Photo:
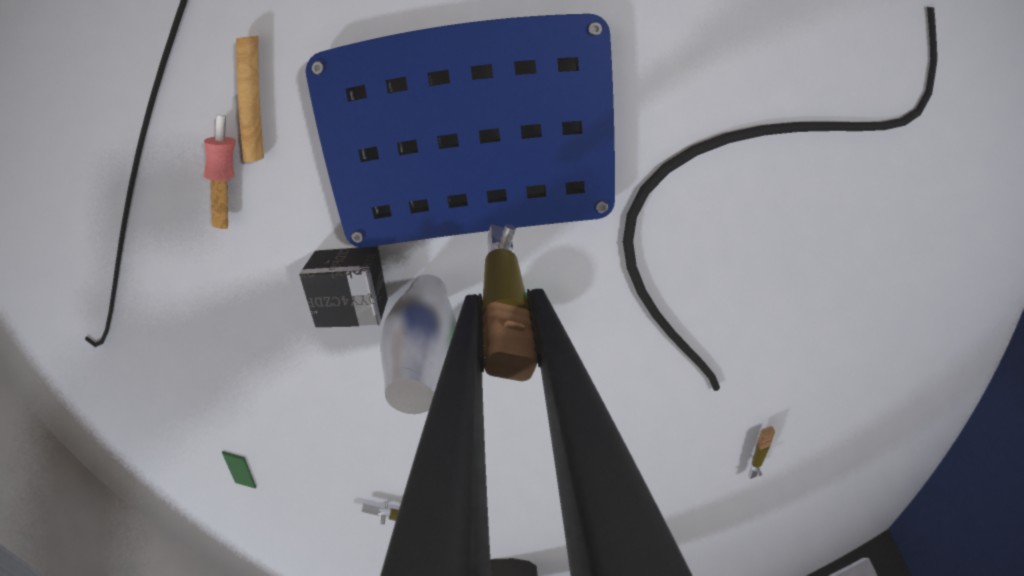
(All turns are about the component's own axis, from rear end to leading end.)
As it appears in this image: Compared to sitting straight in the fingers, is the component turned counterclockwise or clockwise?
Clockwise

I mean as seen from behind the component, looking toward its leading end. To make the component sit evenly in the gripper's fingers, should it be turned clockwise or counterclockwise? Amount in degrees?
Counterclockwise, 21°
